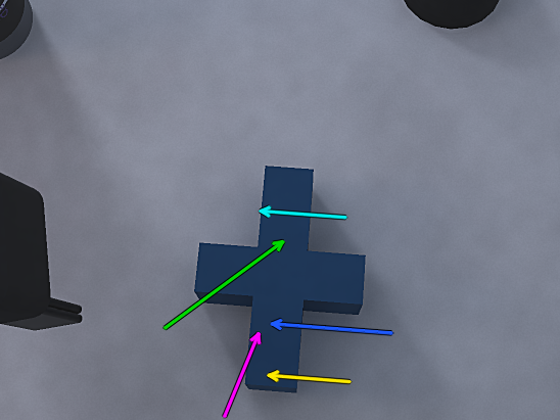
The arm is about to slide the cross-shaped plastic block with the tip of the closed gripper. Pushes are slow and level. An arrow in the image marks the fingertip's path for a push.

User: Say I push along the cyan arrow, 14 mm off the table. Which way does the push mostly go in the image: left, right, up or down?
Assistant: left

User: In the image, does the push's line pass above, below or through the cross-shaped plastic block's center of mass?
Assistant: Above it

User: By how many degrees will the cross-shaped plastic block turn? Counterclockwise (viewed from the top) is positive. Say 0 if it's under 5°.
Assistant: 40
